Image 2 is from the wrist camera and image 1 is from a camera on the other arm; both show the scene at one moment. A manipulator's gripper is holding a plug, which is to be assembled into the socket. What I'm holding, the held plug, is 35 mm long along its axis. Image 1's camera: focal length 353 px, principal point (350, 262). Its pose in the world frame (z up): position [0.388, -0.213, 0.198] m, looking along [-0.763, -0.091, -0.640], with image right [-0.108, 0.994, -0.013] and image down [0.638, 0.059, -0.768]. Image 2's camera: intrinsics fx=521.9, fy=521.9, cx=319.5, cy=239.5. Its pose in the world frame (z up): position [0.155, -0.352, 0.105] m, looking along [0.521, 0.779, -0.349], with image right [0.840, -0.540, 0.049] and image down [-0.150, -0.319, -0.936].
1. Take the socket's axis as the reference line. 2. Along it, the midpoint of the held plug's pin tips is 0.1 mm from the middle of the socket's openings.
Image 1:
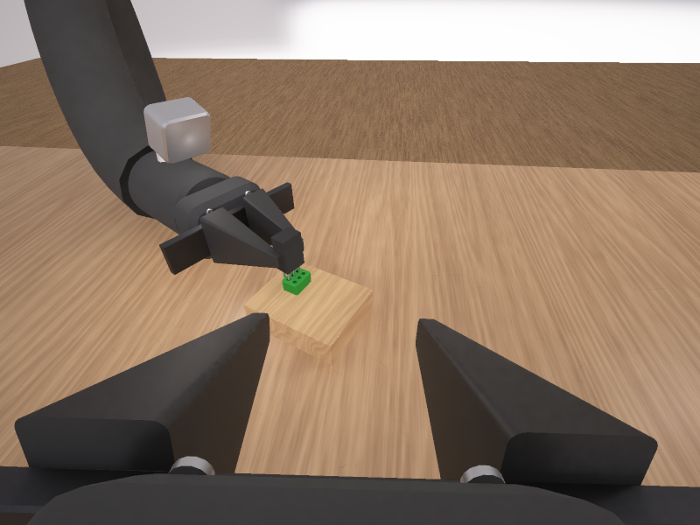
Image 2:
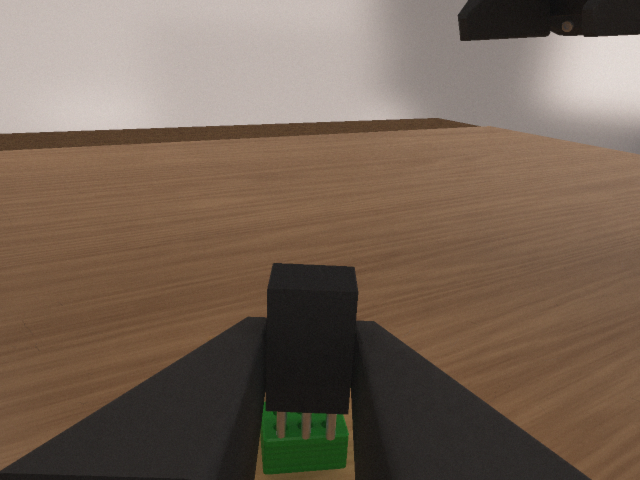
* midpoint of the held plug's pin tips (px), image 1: (292, 274)
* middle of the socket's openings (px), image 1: (296, 276)
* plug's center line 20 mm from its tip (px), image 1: (288, 252)
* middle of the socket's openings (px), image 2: (303, 416)
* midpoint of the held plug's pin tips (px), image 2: (305, 427)
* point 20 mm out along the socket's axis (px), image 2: (307, 336)
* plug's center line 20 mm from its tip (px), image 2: (310, 345)
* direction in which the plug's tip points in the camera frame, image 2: [-0.05, 0.94, 0.35]
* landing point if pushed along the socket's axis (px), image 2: (305, 428)
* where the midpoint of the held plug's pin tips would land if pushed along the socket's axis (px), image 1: (292, 274)
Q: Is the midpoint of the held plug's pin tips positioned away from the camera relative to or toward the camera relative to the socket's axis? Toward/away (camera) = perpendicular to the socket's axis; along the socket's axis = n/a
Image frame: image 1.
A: away
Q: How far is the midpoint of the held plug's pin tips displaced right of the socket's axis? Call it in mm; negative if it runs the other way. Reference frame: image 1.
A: -3
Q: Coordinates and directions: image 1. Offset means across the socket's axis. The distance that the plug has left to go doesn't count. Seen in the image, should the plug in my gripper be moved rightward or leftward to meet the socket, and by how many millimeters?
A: Rightward, 3 mm
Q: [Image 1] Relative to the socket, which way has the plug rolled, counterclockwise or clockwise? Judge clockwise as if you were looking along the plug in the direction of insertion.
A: clockwise
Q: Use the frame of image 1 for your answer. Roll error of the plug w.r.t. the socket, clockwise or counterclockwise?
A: clockwise
